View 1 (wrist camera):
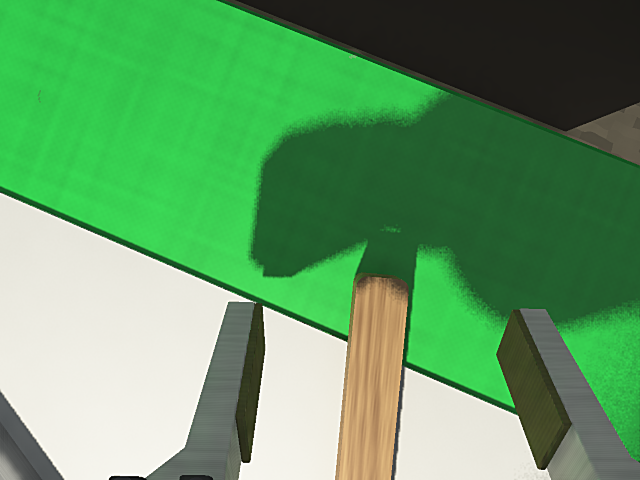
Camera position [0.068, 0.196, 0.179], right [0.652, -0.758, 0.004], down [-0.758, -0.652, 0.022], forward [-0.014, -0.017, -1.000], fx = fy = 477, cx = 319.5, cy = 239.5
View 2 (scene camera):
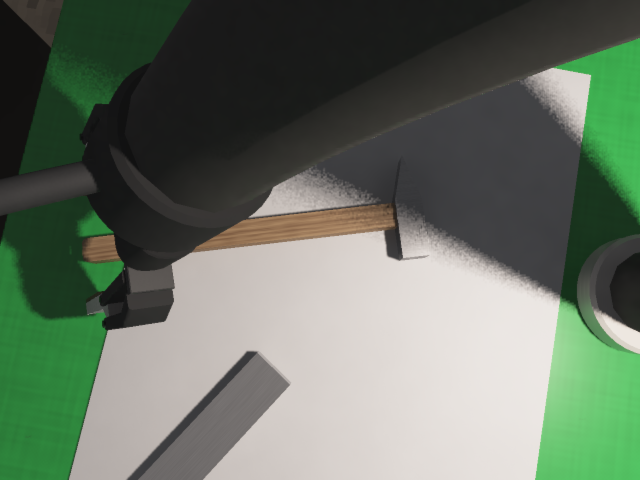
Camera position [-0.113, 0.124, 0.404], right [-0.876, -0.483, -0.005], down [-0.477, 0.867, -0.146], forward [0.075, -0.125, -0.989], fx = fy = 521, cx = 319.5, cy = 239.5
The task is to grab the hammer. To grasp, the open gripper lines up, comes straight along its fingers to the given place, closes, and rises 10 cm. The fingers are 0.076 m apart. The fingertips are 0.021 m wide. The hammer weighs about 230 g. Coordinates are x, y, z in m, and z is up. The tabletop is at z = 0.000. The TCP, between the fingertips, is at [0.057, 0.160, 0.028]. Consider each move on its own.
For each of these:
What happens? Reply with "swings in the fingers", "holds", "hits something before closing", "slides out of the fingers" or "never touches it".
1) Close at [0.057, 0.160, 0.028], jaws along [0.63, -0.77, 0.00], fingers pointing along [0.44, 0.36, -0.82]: never touches it
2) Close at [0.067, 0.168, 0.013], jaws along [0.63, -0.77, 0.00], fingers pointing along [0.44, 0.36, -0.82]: swings in the fingers
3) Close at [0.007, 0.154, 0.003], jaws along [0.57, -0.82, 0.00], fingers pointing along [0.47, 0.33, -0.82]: hits something before closing
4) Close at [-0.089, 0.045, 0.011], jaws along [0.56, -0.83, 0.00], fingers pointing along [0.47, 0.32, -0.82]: holds
